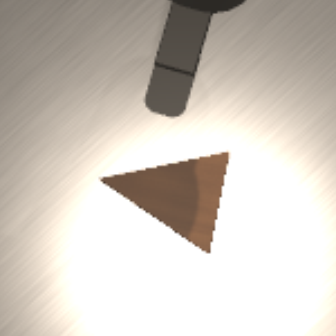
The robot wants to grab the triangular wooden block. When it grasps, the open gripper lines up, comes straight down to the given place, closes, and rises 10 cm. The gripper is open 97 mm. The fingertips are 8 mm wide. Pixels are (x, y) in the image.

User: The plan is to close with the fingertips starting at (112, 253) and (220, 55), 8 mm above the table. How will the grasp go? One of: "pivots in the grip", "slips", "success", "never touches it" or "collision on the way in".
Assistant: success
